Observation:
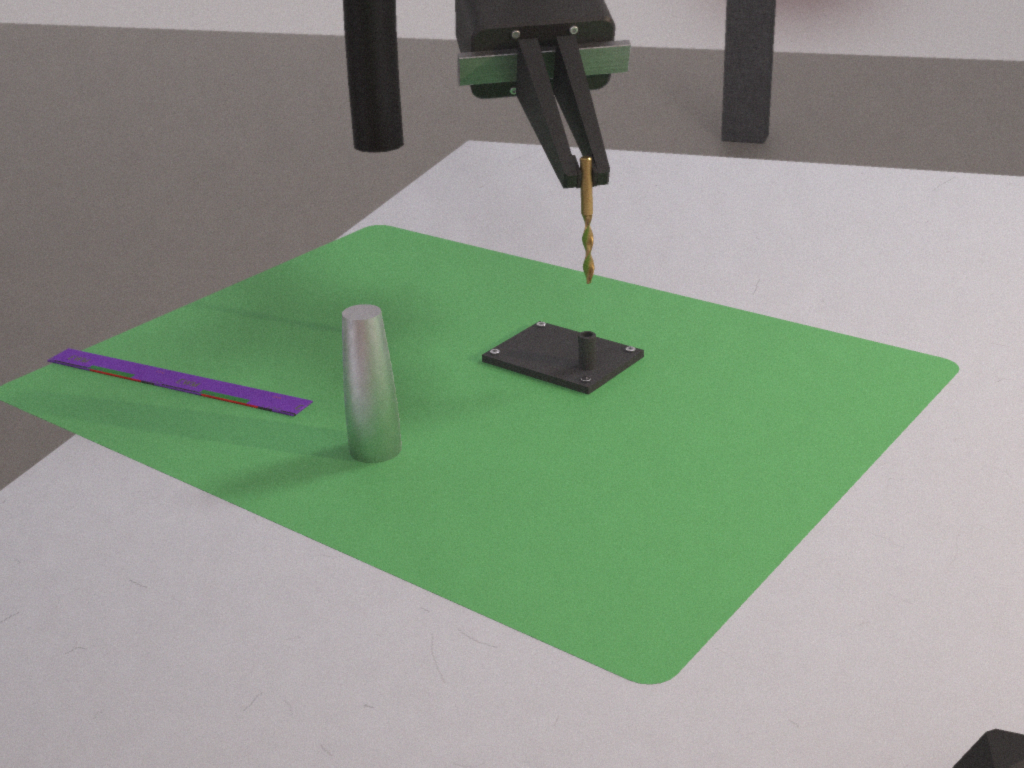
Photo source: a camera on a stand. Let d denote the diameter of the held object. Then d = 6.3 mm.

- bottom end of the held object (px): (588, 281)
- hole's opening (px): (587, 334)
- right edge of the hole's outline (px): (593, 334)
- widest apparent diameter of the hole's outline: 12 px
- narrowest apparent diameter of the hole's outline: 5 px
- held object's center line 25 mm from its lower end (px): (587, 238)
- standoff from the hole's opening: 32.6 mm
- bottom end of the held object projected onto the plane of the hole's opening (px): (589, 336)

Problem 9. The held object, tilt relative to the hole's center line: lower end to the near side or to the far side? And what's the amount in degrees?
near side, 2 deg

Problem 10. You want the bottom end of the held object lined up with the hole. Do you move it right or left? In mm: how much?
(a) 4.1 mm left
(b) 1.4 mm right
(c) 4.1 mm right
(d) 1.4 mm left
d

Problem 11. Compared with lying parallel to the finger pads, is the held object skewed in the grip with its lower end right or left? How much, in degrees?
0 deg

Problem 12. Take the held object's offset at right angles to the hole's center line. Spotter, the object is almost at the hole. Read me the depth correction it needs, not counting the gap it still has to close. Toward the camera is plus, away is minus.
-2.4 mm

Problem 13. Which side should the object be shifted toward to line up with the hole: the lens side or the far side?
the far side
